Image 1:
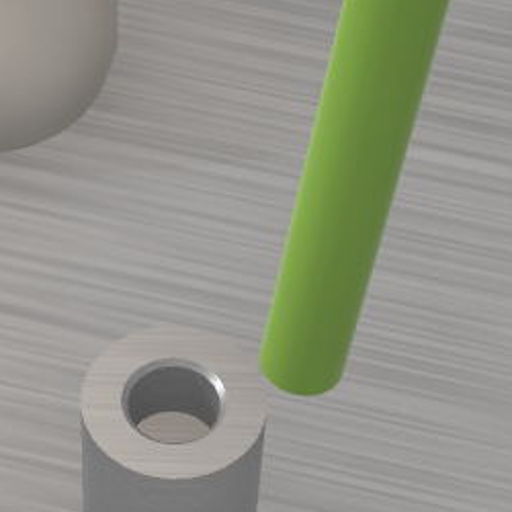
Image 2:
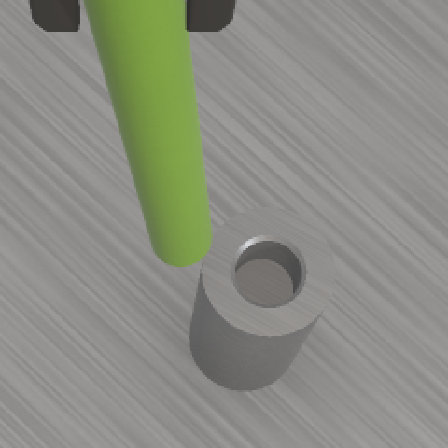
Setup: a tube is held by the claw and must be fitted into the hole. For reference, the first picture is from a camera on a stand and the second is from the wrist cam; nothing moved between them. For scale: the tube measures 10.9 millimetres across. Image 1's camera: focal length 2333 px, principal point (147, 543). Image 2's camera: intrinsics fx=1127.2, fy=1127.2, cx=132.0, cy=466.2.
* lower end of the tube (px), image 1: (301, 362)
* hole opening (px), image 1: (174, 400)
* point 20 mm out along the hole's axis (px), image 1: (177, 305)
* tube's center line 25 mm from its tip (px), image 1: (336, 229)
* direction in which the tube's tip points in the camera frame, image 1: [-0.11, 0.56, 0.82]
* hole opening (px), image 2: (268, 271)
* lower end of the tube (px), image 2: (181, 236)
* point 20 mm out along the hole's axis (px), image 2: (283, 232)
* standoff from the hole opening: 4.1 mm
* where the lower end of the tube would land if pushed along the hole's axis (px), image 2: (180, 244)
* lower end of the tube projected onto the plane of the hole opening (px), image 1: (299, 380)
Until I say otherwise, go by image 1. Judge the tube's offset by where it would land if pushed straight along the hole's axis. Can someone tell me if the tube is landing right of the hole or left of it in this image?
It's landing right of it.
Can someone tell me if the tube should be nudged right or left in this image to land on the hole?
It should be nudged left.
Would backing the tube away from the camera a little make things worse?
Yes
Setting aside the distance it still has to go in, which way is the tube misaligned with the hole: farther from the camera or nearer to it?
Farther
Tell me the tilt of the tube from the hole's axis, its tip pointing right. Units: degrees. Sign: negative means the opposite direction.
-5.3
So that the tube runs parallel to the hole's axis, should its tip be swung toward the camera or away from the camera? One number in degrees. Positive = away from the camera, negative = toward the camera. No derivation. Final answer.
3.5
